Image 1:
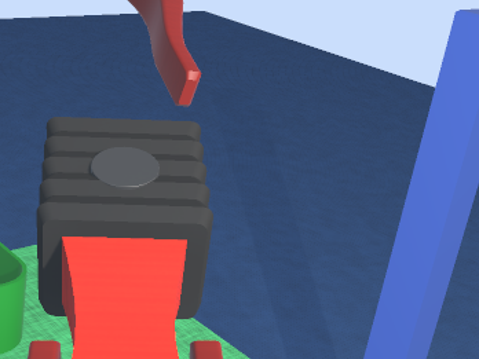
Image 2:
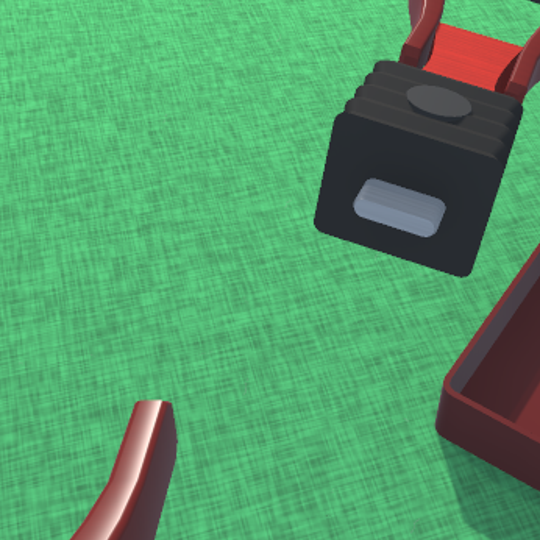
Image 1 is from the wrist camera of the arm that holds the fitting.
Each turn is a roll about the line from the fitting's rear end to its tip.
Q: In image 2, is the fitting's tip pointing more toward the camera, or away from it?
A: Toward
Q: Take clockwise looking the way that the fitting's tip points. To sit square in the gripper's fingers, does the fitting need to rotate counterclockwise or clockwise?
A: Counterclockwise
